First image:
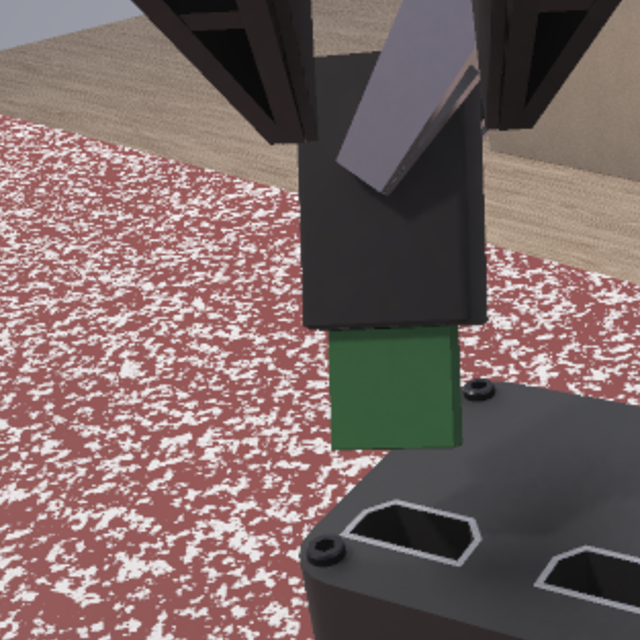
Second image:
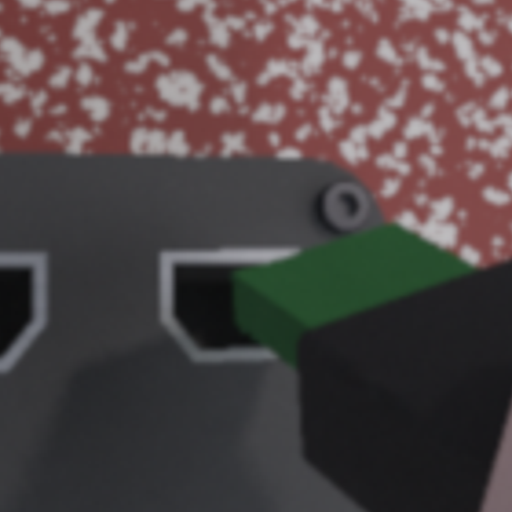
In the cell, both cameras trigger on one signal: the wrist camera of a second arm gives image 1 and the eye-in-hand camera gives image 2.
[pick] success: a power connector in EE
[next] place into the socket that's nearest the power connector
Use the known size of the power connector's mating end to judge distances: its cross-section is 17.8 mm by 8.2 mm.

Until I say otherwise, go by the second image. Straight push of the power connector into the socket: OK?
No. Swing the power connector's rear end 29.0° toward the top of the picture and 3.0° nearer to the camera, pivoting on its tip. Turn it 14.9° clockwise, as seen from its rear end. Move the power connector 0.9 mm nearer to the camera. Then slide it straight in.
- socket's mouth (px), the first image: (416, 529)
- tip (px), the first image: (401, 447)
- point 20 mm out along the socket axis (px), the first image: (402, 414)
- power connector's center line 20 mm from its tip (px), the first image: (396, 307)
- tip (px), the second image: (318, 285)
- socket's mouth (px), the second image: (259, 304)
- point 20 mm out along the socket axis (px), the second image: (331, 277)
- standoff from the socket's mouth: 14.3 mm
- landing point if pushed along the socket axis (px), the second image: (267, 304)
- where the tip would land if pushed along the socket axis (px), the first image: (411, 528)

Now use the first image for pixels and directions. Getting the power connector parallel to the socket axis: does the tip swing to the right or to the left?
right

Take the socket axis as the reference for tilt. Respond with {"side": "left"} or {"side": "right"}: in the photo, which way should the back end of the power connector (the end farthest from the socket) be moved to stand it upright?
{"side": "left"}
